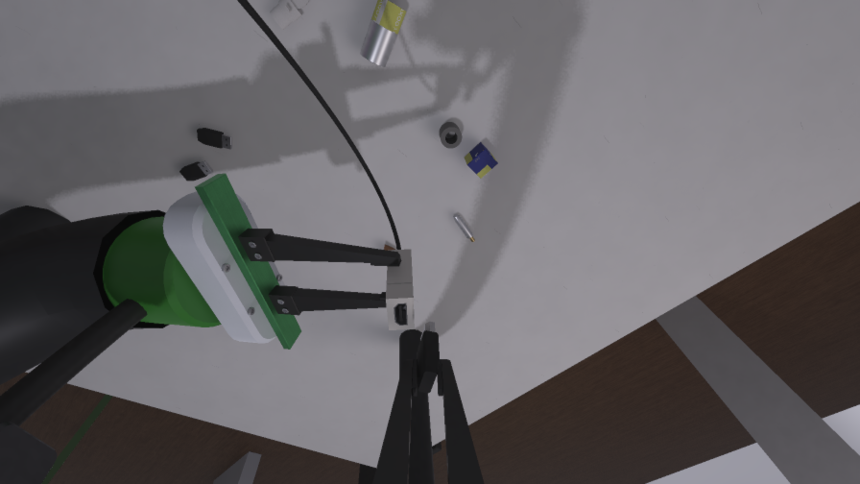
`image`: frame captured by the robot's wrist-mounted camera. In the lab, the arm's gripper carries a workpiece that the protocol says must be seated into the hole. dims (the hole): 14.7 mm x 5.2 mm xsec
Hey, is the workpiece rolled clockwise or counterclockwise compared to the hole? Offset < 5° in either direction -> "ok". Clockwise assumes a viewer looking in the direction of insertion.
clockwise
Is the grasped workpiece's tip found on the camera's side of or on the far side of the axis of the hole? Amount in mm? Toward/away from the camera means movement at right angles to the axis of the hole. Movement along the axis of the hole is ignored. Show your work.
Tip at (427, 331), hole at (400, 314)
Gap along the axis ≈ 1.2 mm
Pushed straight in, it lands at (426, 329)
Its miss has a component of 16.6 px away from the camera
Scale that way ≈ 1.32 px/mm
Offset = 16.6 / 1.32 = 12.6 mm
Answer: 12.6 mm to the far side
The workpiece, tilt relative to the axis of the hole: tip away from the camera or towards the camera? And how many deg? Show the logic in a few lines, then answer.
Tip at (427, 331)
30 mm back along its center line: (427, 377)
If it were straight, that would be at (431, 385)
The difference has a component of 6.8 px towards the camera
At about 1.29 px/mm, that's 6.8 / 1.29 = 5.3 mm
Its tail end leans asin(5.3 / 30) = 10° that way, so its tip points away from the camera
Answer: 10° away
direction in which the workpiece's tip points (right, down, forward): [-0.01, -0.43, 0.90]
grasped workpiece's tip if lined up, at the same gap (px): (400, 316)
